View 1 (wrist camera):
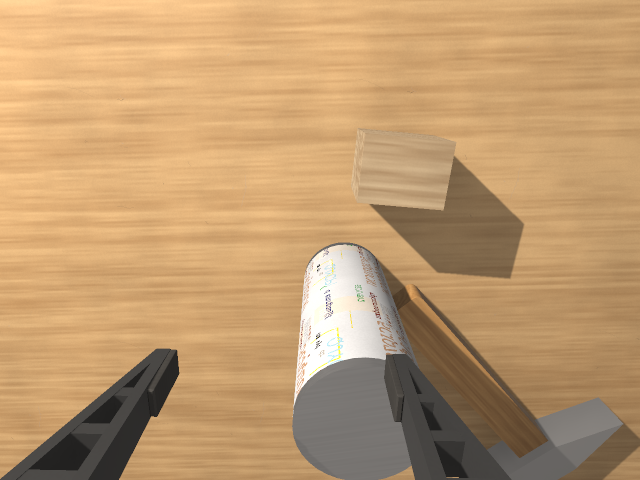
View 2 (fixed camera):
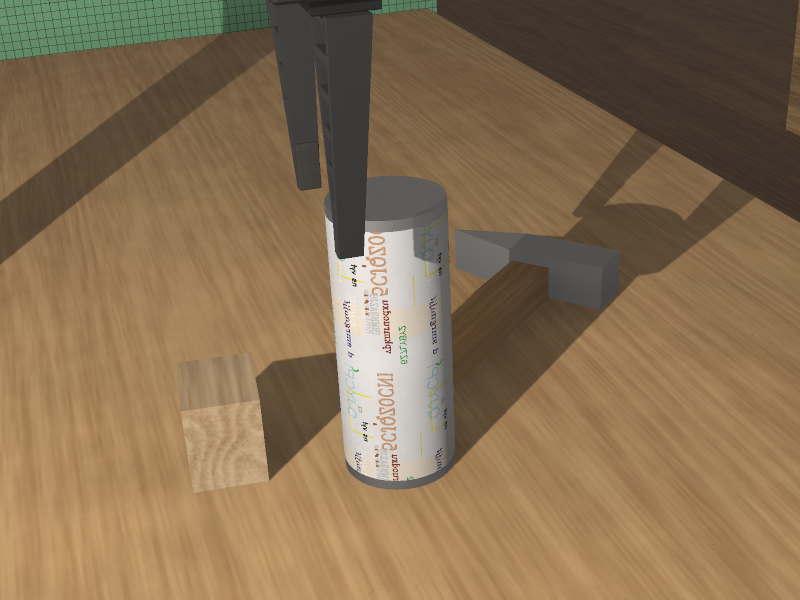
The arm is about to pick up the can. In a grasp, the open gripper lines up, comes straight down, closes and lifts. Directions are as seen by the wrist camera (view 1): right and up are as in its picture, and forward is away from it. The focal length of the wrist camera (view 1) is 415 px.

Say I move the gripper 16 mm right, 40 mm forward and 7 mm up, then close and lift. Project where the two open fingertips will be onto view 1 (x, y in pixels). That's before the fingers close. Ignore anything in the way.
(248, 318) and (407, 322)

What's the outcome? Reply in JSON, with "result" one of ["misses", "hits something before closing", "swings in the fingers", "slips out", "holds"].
{"result": "slips out"}
